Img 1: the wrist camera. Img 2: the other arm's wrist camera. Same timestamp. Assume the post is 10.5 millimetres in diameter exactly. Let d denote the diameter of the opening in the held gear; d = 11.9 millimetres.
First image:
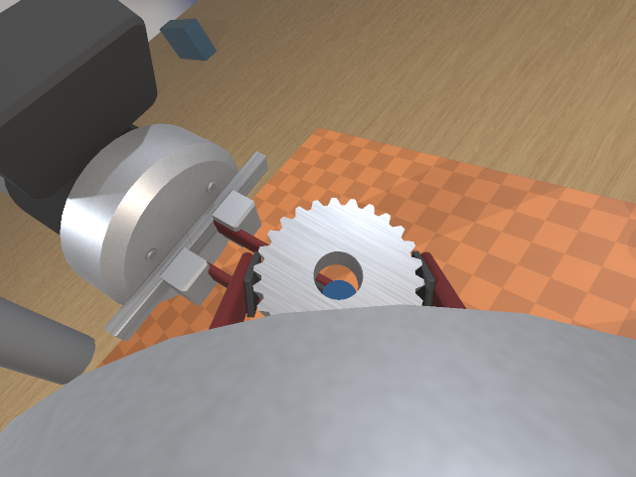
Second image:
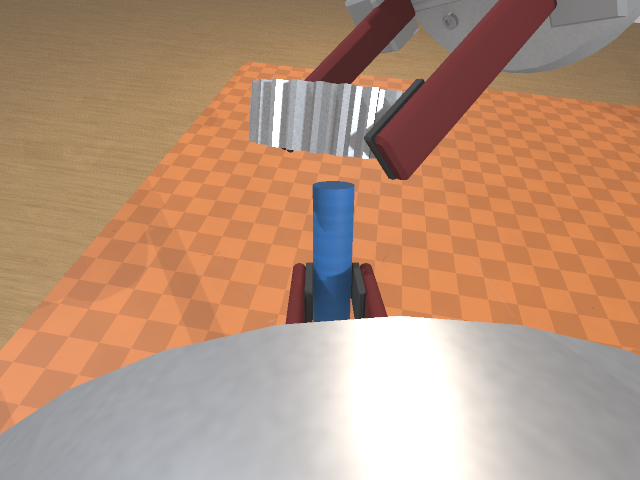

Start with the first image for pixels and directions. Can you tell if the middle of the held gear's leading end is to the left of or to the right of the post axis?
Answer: Left
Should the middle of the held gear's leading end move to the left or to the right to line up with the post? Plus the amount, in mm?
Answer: Right, 2 mm
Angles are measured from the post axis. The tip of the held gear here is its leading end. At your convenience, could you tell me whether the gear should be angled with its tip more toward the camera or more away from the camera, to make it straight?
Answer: Toward
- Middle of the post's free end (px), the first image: (339, 296)
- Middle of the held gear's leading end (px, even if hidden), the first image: (336, 285)
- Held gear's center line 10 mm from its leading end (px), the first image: (337, 277)
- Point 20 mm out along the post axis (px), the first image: (345, 273)
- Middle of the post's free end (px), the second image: (333, 184)
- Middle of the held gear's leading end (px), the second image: (336, 149)
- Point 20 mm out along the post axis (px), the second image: (335, 99)
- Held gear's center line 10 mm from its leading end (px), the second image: (341, 104)
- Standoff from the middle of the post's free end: 9 mm
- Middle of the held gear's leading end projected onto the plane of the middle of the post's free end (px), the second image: (335, 186)
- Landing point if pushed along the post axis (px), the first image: (334, 295)
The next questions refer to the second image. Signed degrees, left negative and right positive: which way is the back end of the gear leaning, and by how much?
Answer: +6°
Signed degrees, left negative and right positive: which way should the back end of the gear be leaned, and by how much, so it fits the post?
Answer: -6°
